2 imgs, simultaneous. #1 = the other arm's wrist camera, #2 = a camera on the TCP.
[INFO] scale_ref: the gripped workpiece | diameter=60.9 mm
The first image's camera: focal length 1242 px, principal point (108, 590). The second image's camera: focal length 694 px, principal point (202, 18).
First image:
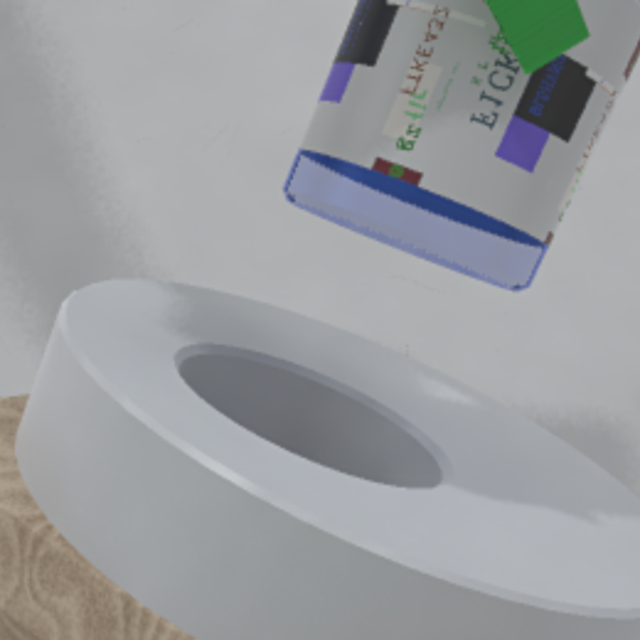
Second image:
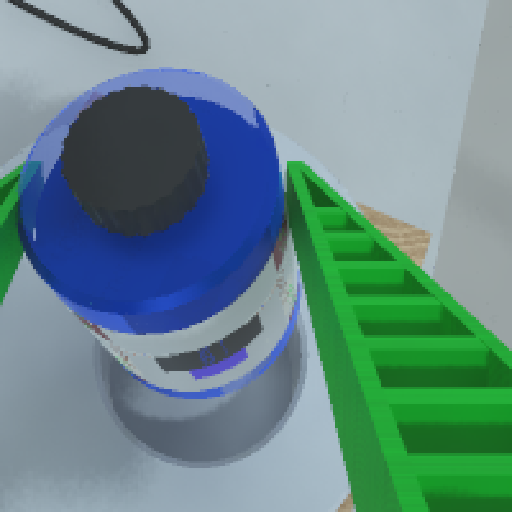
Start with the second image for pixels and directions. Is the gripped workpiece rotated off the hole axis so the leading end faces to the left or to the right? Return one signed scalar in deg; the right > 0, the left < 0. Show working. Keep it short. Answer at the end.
Leading end at (200, 289)
50 mm back along its center line: (165, 217)
If it were straight, that would be at (199, 214)
The difference has a component of 34.3 px to the left
At about 4.0 px/mm, that's 34.3 / 4.0 = 8.6 mm
Its tail end leans asin(8.6 / 50) = 10° that way, so its leading end points to the right
So: 10
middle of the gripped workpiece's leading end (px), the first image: (401, 246)
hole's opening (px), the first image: (314, 411)
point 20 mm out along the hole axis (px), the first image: (348, 337)
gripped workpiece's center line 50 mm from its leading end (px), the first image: (497, 25)
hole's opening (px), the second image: (200, 342)
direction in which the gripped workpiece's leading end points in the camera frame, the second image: [0.17, 0.65, 0.74]
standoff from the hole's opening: 43.8 mm
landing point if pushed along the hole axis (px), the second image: (200, 336)
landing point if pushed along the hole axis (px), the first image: (321, 414)
